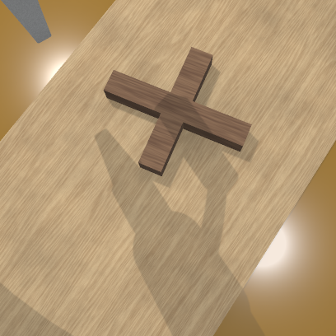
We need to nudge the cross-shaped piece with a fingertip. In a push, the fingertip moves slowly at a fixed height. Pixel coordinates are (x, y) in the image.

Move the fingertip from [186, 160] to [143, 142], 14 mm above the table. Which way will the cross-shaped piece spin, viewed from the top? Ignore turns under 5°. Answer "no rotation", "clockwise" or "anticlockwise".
clockwise
